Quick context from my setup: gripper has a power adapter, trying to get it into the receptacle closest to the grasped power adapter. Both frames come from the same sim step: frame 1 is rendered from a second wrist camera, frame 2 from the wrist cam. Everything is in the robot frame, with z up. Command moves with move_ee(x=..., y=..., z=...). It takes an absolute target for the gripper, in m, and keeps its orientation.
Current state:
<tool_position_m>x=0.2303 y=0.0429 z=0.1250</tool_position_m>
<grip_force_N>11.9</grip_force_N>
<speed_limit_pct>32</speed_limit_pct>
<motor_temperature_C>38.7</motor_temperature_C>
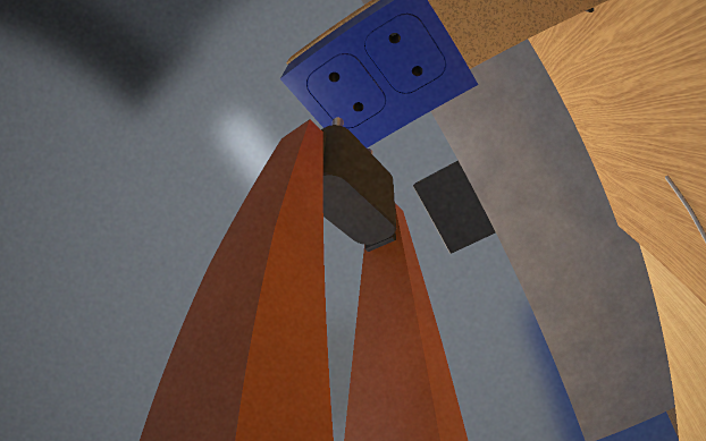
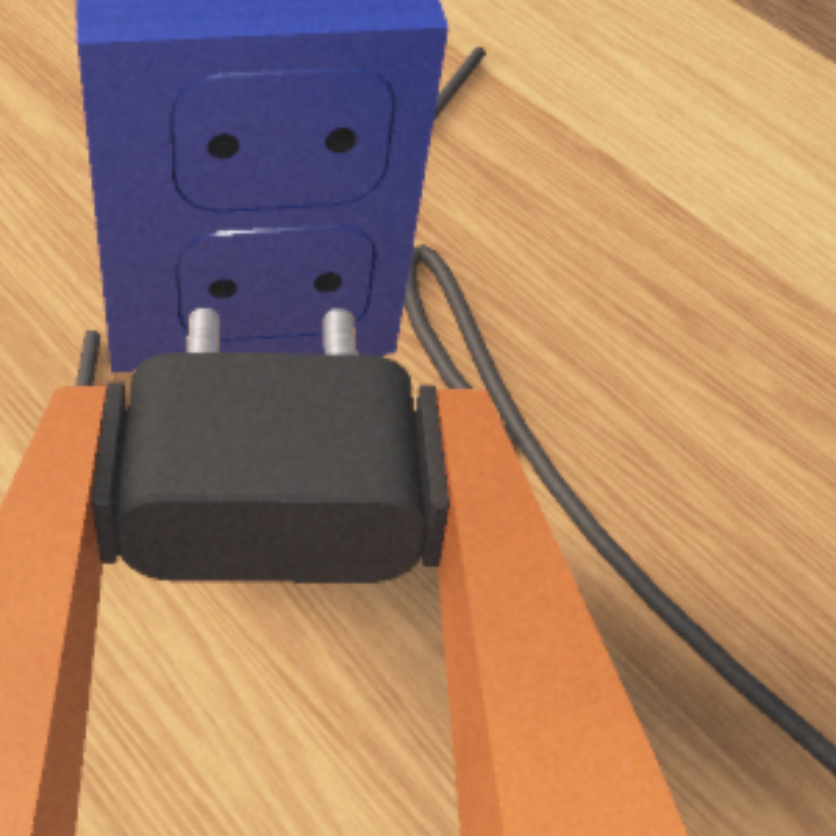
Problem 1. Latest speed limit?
32%
